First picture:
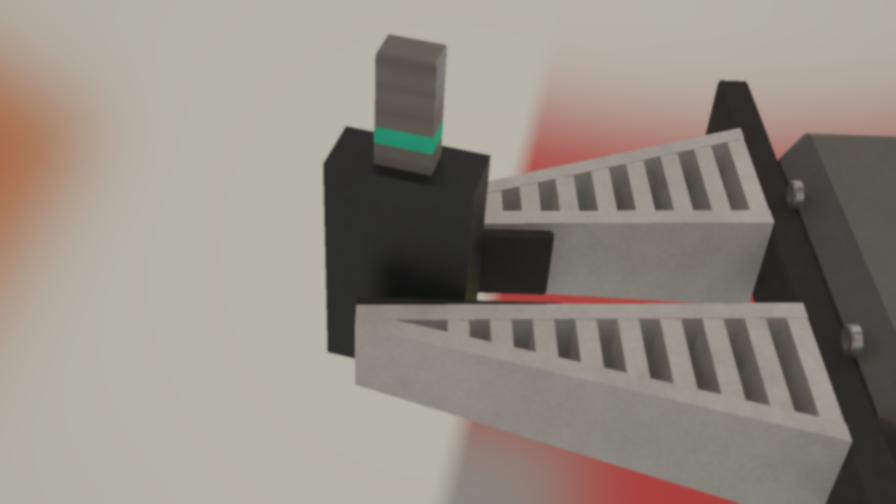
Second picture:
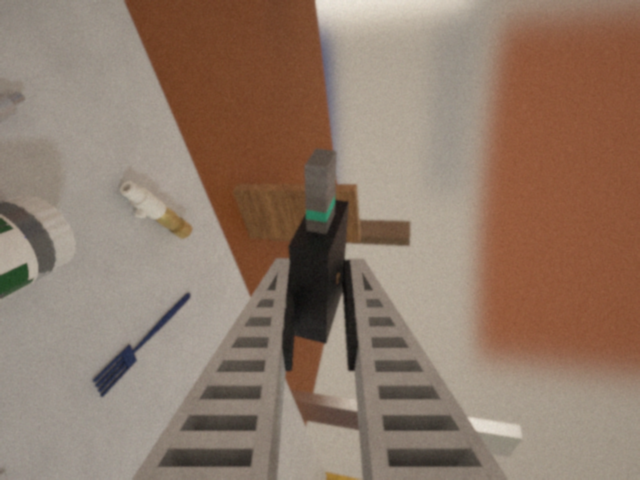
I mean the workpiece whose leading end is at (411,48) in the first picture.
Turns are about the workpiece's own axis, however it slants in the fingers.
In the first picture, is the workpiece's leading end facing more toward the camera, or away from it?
Toward

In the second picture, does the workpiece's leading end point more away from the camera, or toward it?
Toward

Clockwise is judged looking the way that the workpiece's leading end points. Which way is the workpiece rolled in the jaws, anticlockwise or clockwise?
Anticlockwise

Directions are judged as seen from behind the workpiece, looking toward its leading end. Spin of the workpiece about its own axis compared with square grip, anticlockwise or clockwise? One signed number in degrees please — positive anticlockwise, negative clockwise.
16
